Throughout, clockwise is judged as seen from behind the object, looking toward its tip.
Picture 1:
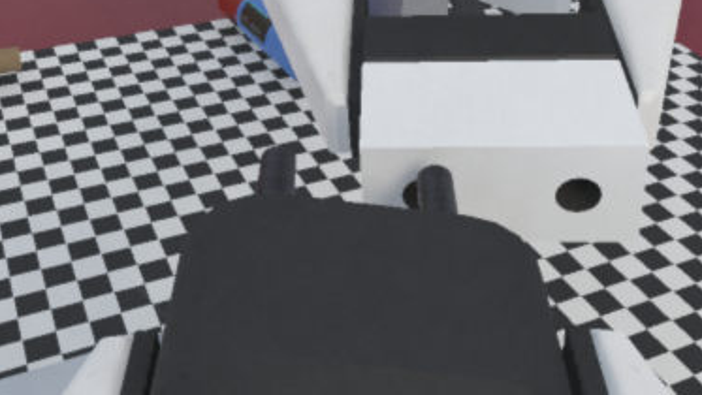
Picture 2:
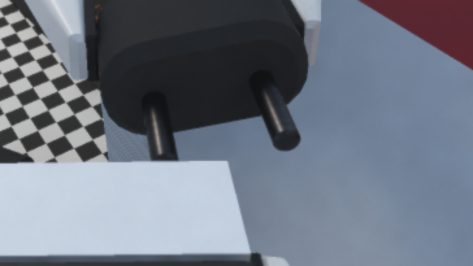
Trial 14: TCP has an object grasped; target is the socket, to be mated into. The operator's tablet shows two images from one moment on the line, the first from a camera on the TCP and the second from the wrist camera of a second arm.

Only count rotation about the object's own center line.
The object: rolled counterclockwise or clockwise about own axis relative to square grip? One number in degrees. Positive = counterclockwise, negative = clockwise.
-10
